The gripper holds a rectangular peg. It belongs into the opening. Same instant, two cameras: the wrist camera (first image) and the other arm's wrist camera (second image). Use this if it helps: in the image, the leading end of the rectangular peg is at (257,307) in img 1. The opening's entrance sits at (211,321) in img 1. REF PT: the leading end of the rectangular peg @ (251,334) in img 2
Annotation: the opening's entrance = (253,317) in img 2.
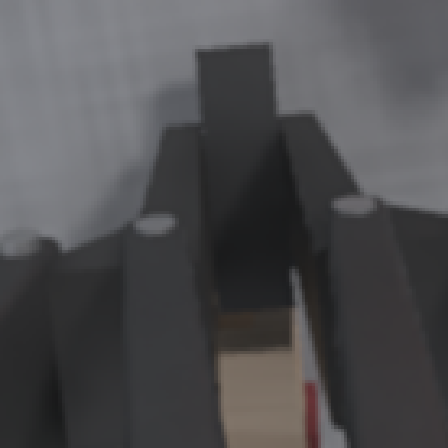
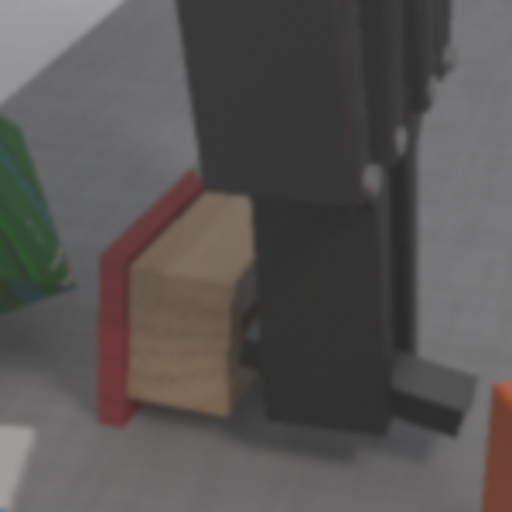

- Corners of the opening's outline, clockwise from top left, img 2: (266,285), (264,321), (241,351), (242,314)
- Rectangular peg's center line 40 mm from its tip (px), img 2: (467,407)
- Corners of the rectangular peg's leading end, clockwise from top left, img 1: (219,306), (294,300), (296,307), (218,314)
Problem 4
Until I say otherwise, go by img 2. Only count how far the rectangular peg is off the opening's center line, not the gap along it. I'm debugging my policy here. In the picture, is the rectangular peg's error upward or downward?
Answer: Downward
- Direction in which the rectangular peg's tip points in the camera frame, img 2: [-0.94, -0.29, 0.20]
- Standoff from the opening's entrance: 2.0 mm
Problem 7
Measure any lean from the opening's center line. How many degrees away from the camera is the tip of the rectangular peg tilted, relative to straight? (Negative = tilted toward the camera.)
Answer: -5°
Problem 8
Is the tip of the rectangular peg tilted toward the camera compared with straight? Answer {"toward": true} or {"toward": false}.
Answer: {"toward": true}
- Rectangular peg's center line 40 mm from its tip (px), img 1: (232,47)
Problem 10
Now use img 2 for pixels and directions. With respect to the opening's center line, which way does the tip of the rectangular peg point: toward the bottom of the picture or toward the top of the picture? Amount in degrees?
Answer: Up, 8°
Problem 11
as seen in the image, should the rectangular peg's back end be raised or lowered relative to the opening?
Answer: it should be raised.
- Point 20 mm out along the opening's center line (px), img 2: (360,336)
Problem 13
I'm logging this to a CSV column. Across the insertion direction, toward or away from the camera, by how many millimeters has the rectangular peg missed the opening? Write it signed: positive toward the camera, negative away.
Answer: 6.6
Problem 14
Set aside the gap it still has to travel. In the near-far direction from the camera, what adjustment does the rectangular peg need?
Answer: Move it farther from the camera.
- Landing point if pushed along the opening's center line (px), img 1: (258,319)
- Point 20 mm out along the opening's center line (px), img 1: (199,195)
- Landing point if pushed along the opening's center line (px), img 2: (240,332)
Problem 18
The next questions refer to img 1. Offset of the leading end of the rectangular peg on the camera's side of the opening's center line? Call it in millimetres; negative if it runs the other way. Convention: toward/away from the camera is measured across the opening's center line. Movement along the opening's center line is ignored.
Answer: 0.9
